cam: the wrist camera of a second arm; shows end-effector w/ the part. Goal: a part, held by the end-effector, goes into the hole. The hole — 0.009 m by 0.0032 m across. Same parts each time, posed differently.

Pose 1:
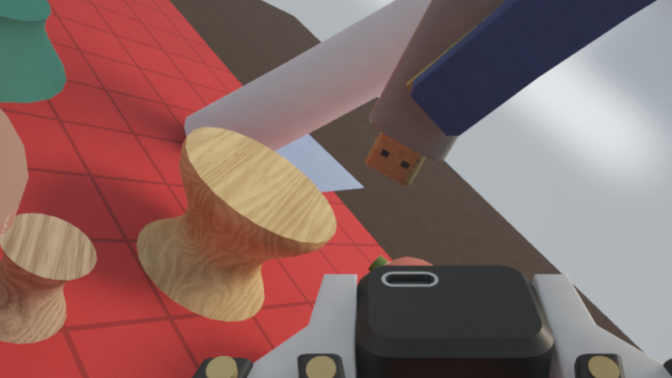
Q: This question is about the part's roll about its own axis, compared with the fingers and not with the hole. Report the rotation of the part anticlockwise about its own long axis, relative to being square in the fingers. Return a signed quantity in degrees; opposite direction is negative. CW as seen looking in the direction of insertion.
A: -13
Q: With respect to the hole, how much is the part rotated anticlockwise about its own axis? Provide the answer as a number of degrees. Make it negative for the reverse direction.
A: -13
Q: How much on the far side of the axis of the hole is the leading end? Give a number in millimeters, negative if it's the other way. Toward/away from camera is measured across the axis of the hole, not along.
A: -3.4
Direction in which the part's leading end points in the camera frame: [-0.45, 0.82, 0.35]
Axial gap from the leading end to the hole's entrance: 22.7 mm

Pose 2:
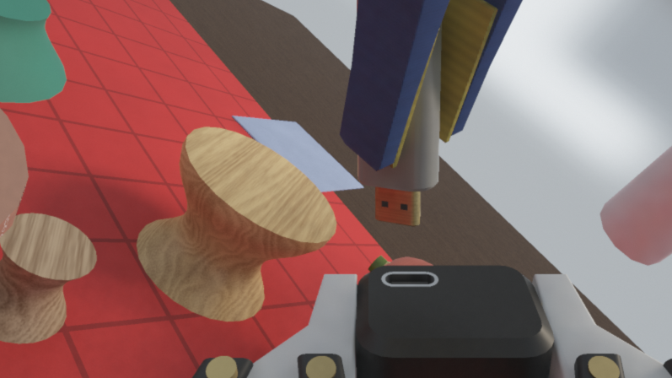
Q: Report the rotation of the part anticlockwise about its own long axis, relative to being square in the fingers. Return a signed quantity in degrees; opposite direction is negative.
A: 19
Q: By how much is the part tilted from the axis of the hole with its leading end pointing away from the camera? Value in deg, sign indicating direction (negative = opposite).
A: -11
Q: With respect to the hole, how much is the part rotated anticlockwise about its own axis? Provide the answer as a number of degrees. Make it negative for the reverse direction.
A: -28
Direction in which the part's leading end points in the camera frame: [0.00, 0.98, 0.20]
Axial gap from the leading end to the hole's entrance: 11.9 mm

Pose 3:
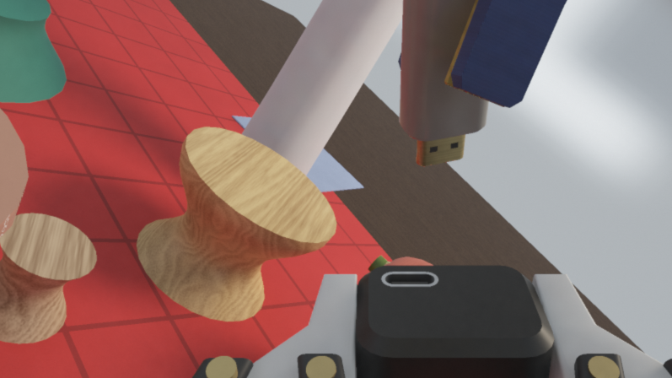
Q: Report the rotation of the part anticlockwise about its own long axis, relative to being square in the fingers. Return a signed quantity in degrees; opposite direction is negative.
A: -1
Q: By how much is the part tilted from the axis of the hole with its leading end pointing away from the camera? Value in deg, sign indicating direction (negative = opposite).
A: 12
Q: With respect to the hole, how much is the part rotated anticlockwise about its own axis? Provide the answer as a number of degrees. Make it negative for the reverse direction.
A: 18
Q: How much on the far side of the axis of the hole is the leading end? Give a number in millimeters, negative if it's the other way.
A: 0.7
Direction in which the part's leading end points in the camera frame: [0.00, 0.83, 0.56]
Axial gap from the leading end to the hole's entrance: 23.6 mm

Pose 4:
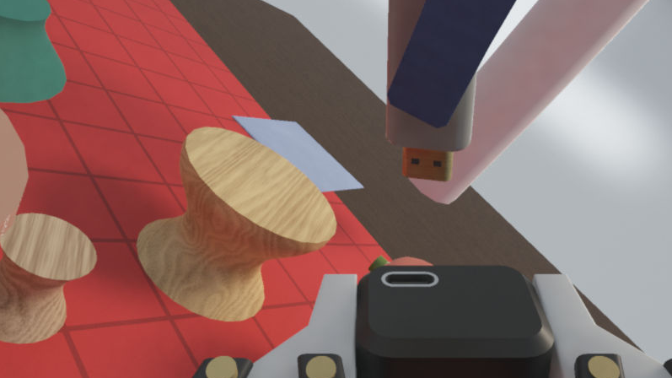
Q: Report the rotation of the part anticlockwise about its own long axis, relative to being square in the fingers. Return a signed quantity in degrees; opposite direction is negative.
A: 5
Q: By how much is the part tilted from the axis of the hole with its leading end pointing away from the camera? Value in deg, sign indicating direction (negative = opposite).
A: 3
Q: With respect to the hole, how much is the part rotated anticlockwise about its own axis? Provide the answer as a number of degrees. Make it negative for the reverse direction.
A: -13
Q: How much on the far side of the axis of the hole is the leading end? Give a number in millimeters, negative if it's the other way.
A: 0.0
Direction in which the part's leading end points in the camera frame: [0.00, 0.90, 0.43]
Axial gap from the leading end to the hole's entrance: 20.7 mm

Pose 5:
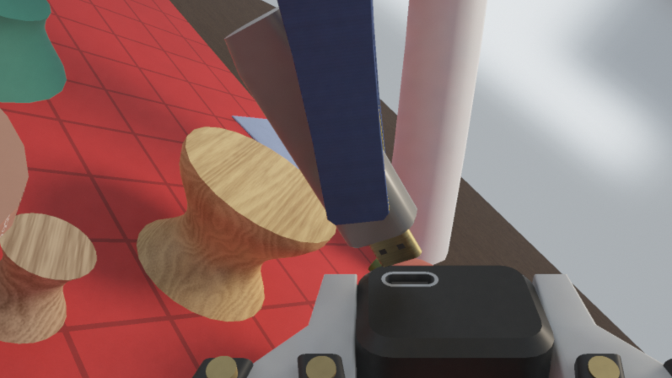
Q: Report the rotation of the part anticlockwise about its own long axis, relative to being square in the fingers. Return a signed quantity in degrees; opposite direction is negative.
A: -15
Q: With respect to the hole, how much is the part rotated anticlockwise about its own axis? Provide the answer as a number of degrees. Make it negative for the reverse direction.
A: -15
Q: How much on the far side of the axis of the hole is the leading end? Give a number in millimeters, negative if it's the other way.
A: 0.3
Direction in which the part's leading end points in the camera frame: [0.48, 0.82, 0.31]
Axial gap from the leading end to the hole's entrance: 4.1 mm
